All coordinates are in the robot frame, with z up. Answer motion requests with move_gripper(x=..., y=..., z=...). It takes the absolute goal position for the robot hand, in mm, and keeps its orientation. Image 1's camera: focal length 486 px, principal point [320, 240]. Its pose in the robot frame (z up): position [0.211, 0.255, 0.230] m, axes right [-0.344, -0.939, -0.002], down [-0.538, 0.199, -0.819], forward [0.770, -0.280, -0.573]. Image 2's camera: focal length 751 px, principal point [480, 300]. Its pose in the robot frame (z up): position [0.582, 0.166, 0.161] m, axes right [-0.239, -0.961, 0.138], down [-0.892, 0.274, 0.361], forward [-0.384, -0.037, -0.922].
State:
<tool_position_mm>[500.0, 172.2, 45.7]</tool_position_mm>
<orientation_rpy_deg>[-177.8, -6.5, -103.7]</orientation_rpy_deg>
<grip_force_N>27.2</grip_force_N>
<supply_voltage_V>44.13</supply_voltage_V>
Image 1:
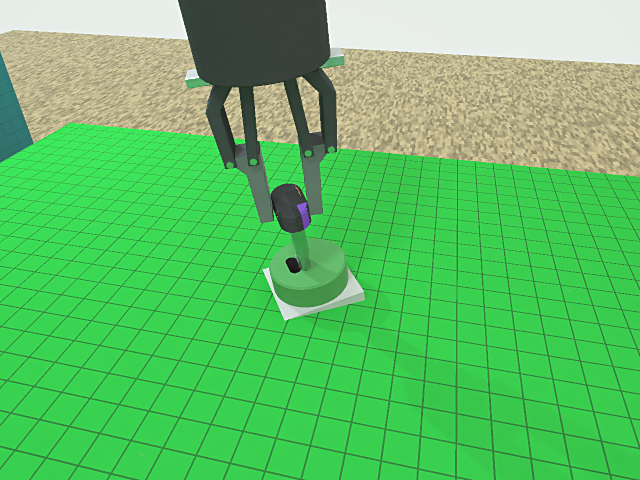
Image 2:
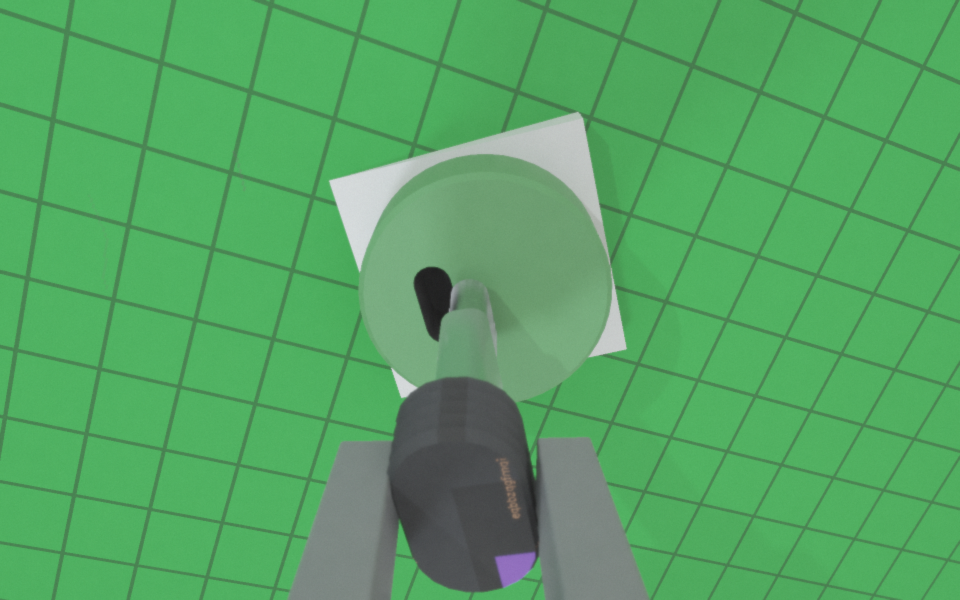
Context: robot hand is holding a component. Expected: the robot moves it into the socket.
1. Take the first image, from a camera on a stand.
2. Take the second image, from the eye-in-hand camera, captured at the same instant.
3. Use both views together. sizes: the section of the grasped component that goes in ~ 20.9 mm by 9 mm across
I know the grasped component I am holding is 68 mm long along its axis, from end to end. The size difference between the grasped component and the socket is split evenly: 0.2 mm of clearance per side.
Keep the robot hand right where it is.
move_gripper(x=500.0, y=172.2, z=45.7)
